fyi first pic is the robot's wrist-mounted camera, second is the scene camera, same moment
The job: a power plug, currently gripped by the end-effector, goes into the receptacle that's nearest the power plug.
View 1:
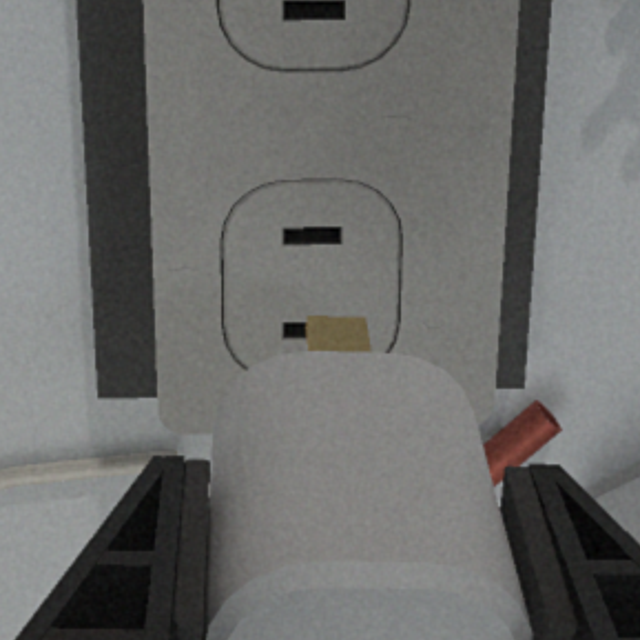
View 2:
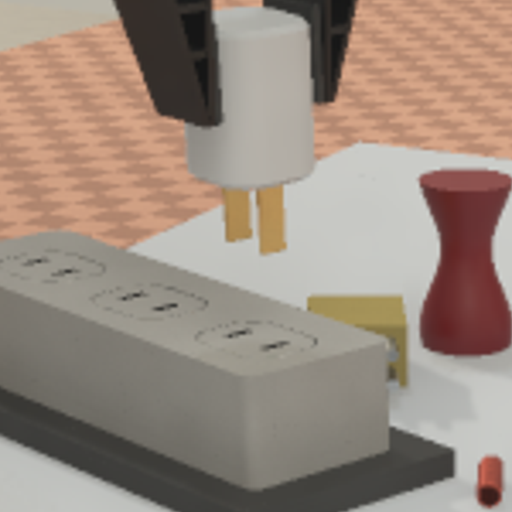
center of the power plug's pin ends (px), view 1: (332, 373)
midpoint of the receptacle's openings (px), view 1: (311, 283)
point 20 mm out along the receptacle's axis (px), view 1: (323, 365)
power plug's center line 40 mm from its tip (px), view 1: (358, 623)
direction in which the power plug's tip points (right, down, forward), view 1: [-0.03, -0.38, 0.93]
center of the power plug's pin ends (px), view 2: (255, 246)
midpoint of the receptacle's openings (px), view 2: (256, 339)
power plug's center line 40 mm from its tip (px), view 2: (245, 64)
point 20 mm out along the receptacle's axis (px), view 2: (252, 253)
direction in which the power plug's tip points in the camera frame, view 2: [-0.01, 0.87, 0.50]
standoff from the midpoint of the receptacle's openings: 21 mm
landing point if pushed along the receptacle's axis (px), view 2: (259, 339)
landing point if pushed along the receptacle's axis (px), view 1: (318, 284)
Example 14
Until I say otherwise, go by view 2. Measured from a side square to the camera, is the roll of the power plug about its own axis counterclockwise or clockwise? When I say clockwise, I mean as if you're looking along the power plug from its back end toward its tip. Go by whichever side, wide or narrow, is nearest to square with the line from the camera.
counterclockwise
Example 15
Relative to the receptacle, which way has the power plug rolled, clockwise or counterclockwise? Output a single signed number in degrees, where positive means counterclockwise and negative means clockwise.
-2
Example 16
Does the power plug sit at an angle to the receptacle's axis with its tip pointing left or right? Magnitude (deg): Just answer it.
right, 1°
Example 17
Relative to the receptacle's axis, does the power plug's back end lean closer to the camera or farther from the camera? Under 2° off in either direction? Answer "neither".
neither
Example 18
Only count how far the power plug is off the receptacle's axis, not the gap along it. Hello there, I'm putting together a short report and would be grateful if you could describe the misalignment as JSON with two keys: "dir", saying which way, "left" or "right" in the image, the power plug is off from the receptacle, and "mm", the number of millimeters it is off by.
{"dir": "right", "mm": 1}
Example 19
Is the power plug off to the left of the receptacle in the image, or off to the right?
It's off to the right.
